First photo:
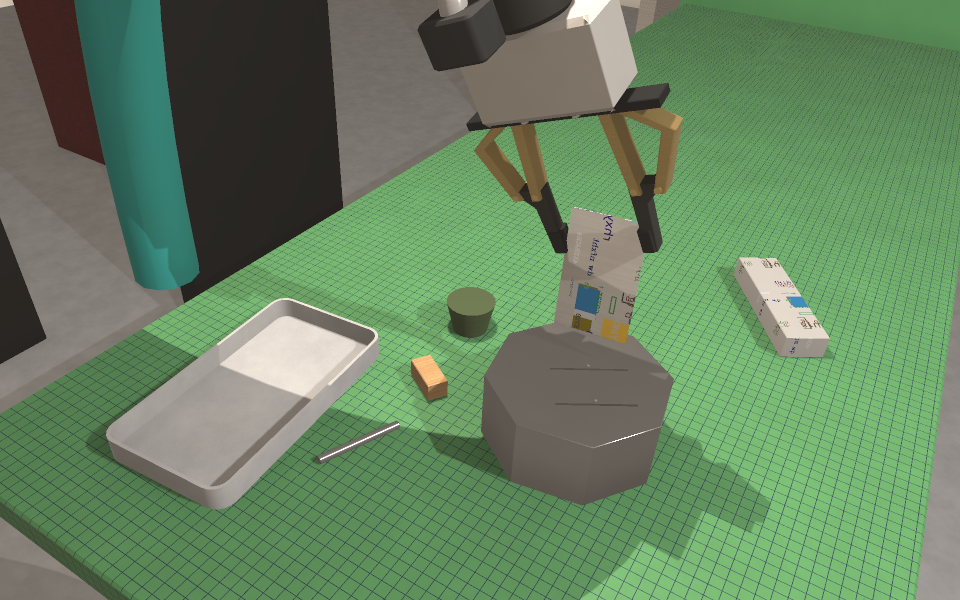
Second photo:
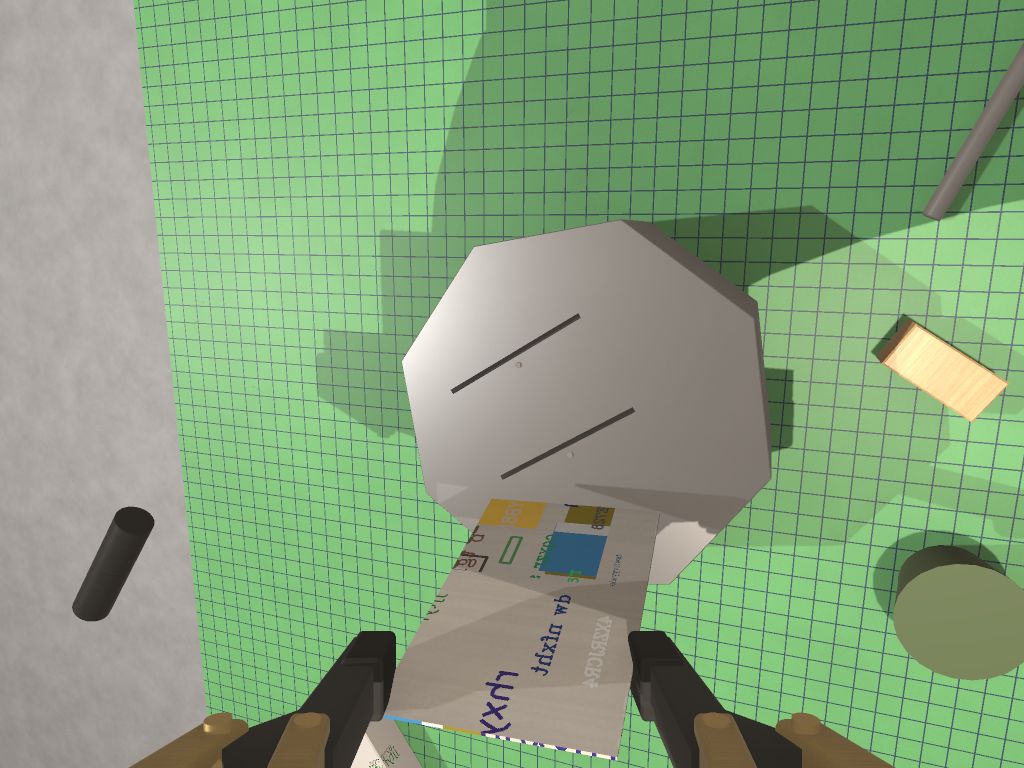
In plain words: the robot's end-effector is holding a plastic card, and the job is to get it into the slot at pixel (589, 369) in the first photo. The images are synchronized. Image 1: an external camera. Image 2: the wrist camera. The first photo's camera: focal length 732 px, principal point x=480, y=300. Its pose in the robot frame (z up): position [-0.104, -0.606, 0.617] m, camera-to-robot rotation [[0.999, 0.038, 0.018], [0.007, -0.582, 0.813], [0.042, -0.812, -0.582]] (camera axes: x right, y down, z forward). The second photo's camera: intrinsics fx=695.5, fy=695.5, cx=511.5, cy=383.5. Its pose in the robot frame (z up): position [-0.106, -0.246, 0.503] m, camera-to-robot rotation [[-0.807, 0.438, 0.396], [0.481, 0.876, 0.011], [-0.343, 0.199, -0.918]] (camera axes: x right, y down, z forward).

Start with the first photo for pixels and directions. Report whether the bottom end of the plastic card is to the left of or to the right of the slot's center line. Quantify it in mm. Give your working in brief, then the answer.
Tip at x=589, y=332, slot at x=589, y=369
Gap along the axis ≈ 20.3 mm
Pushed straight in, it lands at x=585, y=355
Its miss has a component of 5.8 px to the left
Scale that way ≈ 1.43 px/mm
Offset = 5.8 / 1.43 = 4.1 mm
So: 4.1 mm left

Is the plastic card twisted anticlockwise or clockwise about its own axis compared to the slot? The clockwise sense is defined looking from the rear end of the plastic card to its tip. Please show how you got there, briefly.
Across its tip, its midline runs from x=555, y=322 to x=623, y=343
Matched to the slot, that would run from x=553, y=330 to x=624, y=335
So it's rolled about 30° clockwise
So: clockwise

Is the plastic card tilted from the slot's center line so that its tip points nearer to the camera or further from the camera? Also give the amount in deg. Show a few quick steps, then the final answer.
If it were straight, the plastic card would be seen about 53° from end-on
It's seen about 65° from end-on
Its rear end leans 65 - 53 = 12° further from the camera, so its tip points nearer to the camera
So: 12° nearer

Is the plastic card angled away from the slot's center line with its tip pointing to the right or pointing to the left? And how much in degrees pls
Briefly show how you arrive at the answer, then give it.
Tip at x=589, y=332
50 mm back along its center line: x=601, y=266
If it were straight, that would be at x=598, y=273
The difference has a component of 1.1 px to the right
At about 1.51 px/mm, that's 1.1 / 1.51 = 0.7 mm
Its rear end leans asin(0.7 / 50) = 1° that way, so its tip points to the left
So: 1° left

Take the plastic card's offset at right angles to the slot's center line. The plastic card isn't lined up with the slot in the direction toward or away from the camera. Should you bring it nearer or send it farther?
Nearer

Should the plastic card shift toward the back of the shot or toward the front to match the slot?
Toward the front

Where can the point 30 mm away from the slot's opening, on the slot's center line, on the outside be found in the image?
x=594, y=335

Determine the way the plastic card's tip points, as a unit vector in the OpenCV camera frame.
[-0.10, 0.91, 0.40]

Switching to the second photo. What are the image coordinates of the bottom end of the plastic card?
x=572, y=505

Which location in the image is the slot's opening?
x=564, y=445

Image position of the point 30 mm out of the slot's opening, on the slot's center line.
x=537, y=472

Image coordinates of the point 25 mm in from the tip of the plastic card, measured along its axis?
x=554, y=554

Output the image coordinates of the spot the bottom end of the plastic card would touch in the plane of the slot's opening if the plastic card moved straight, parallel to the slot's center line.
x=588, y=484
